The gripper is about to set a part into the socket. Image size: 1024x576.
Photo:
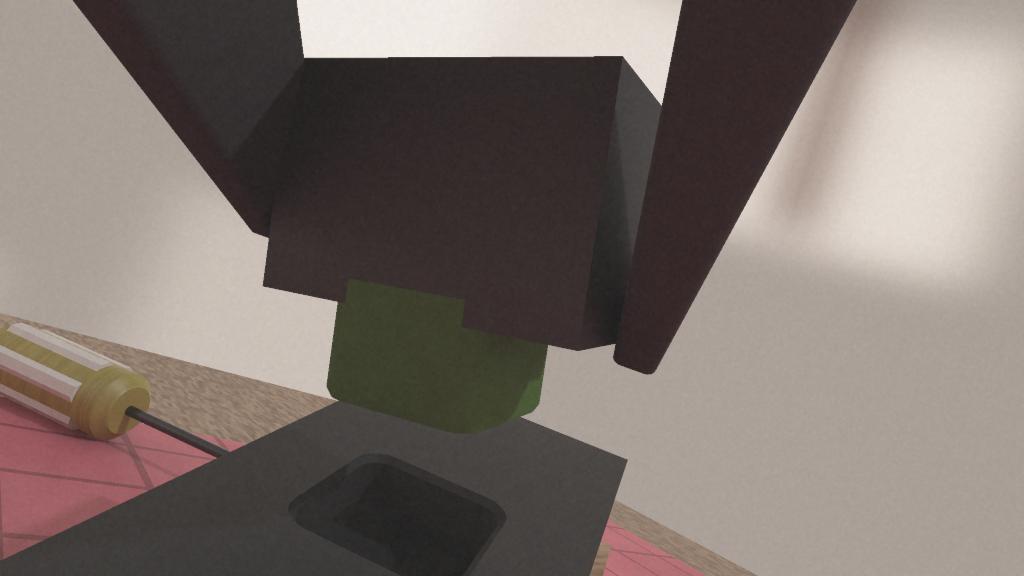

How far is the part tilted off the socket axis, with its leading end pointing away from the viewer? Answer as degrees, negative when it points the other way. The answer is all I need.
-8
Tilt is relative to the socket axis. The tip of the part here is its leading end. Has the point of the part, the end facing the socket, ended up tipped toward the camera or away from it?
Toward the camera
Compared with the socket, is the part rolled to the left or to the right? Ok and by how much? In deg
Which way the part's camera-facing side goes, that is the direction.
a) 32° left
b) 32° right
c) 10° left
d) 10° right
c
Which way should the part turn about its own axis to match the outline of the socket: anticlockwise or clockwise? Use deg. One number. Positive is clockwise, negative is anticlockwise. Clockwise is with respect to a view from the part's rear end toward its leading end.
-10
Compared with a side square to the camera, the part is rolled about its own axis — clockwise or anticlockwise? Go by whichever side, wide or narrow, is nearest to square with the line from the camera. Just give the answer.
clockwise
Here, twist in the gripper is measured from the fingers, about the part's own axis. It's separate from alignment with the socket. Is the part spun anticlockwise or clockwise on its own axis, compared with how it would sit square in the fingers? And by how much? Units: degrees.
clockwise, 10°
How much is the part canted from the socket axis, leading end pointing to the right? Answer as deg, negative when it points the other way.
+8
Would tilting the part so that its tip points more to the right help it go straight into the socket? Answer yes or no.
no
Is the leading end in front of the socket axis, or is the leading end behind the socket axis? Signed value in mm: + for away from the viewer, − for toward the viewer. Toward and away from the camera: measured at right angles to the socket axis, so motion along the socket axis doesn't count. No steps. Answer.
0
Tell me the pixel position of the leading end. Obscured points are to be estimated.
(436, 402)
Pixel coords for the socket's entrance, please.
(405, 511)
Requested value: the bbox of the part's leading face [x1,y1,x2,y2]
[320, 377, 540, 437]
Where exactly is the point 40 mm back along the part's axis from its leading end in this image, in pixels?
(480, 93)
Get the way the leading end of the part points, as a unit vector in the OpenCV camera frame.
[-0.15, 0.99, 0.04]
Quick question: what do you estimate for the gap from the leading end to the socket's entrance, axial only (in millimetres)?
16 mm
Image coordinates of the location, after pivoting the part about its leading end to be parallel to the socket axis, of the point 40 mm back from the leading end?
(524, 95)
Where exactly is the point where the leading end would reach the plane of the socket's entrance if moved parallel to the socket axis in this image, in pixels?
(406, 510)
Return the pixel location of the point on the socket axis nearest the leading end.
(436, 402)
